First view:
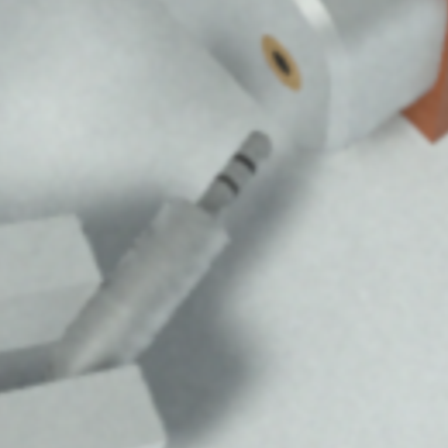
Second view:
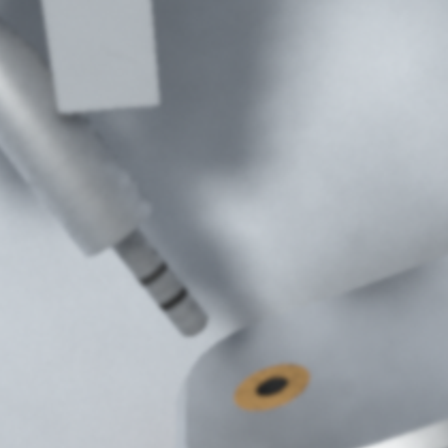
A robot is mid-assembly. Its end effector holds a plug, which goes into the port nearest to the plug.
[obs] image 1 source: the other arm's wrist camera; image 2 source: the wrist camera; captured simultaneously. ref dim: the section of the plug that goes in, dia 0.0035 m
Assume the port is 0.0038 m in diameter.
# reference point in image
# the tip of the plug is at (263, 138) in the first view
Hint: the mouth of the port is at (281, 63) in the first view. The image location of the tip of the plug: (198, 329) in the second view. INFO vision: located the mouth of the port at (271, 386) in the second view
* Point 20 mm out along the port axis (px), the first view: (155, 146)
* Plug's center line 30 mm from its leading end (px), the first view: (119, 323)
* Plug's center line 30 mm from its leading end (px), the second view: (24, 107)
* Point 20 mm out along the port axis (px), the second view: (210, 223)
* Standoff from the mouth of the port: 7 mm
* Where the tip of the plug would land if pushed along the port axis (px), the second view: (220, 384)
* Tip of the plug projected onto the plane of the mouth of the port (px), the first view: (308, 107)
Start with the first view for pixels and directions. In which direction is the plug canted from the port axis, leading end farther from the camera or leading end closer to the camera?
Farther
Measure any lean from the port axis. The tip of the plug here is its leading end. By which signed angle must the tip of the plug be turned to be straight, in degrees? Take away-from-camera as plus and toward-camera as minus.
-5°
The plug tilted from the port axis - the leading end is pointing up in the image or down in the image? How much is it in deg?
Up, 16°
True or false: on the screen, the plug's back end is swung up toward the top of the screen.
False
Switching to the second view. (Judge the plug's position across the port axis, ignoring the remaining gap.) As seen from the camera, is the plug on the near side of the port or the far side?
far
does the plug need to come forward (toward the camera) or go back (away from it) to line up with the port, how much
forward, 5 mm
